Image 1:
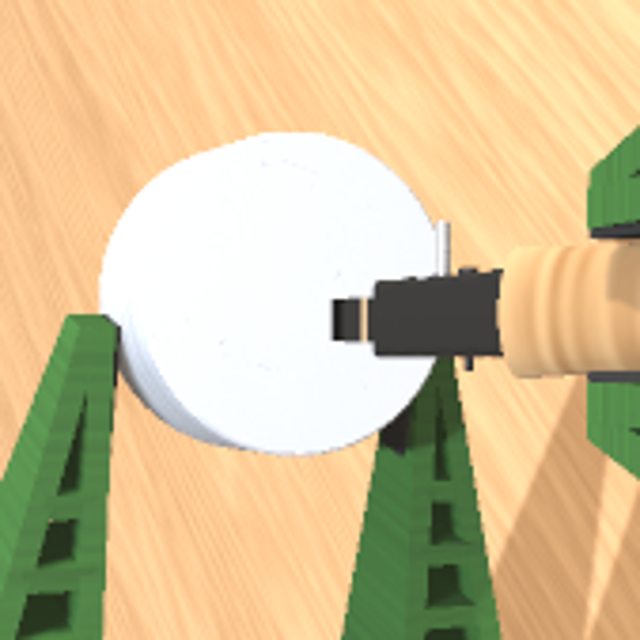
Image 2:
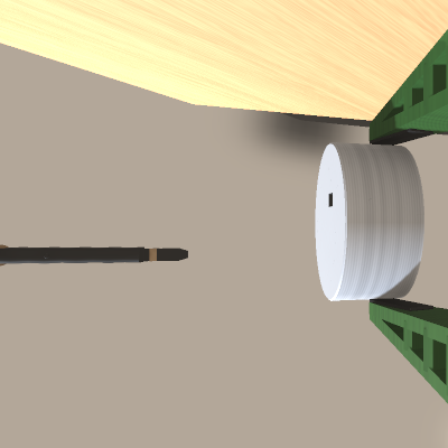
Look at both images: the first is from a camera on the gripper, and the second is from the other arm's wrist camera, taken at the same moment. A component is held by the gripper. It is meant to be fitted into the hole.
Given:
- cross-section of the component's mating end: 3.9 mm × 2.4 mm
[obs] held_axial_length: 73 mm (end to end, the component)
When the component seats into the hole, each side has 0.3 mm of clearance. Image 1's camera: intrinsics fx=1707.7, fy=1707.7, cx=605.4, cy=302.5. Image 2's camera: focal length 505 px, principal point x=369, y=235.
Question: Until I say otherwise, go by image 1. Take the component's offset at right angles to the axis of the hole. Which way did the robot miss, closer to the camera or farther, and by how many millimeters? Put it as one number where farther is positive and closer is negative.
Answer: -11.5 mm
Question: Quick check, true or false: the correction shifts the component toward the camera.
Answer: False
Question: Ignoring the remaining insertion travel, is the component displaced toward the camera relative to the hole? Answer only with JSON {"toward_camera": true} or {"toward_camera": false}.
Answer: {"toward_camera": true}
